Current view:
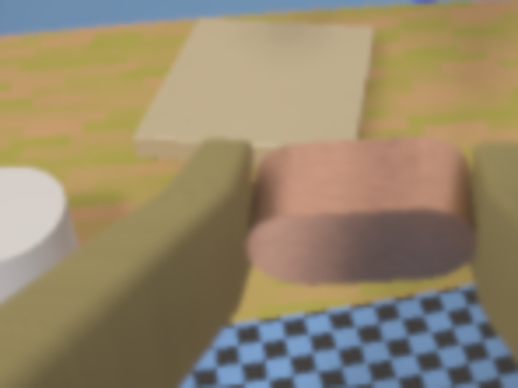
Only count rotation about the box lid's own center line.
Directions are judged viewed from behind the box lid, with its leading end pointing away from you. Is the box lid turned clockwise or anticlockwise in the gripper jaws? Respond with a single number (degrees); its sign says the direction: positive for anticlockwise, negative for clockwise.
6.5
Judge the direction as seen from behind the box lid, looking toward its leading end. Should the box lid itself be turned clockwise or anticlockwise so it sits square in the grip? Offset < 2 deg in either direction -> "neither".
clockwise
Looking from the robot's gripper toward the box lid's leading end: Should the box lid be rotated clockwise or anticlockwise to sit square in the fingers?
clockwise
